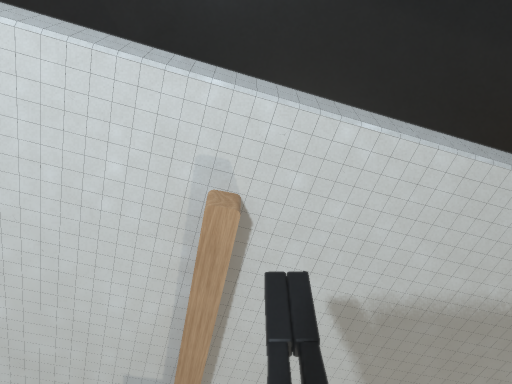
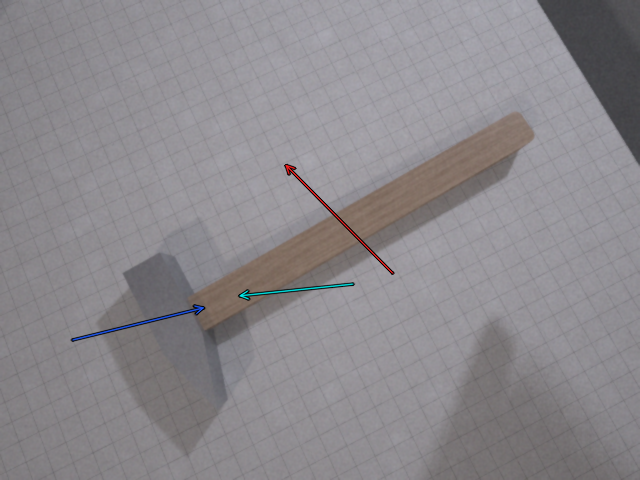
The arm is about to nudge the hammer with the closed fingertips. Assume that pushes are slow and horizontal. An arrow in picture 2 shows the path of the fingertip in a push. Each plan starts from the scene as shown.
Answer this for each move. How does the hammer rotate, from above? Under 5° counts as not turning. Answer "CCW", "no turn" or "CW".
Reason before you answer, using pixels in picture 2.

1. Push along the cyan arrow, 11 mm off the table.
Center of mass: [205, 304]
Path: [353, 284] to [240, 295]
Looking along the push, its line passes 3 mm right of the center of mass.
The fingertip meets that side 66° from head-on, so it slides along it, and the force ends up right of the center of mass.
That turns it counterclockwise.
Answer: CCW

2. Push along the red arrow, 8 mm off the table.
Center of mass: [205, 304]
Path: [392, 273] to [286, 165]
Looking along the push, its line passes 90 mm right of the center of mass.
Pushing on the right turns it counterclockwise.
Answer: CCW
